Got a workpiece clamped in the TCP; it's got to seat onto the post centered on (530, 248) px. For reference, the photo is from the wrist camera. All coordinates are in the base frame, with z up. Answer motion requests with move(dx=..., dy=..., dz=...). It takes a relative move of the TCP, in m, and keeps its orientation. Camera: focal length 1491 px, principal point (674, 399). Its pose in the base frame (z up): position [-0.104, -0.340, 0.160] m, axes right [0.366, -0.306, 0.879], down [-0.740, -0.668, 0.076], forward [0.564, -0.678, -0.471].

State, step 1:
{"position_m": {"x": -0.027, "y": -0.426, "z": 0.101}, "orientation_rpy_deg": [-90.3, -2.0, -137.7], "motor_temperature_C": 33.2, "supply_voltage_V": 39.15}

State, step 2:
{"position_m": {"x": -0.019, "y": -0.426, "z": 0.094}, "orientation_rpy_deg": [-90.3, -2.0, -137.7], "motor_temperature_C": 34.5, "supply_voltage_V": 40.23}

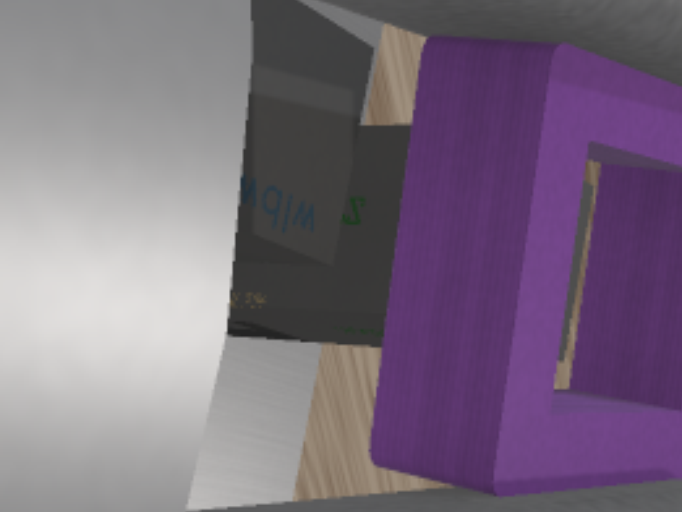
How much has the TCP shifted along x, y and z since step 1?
{"x": 0.008, "y": 0.000, "z": -0.007}
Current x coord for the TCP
-0.019
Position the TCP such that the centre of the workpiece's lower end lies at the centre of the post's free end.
move(dx=0.016, dy=-0.012, dz=-0.012)
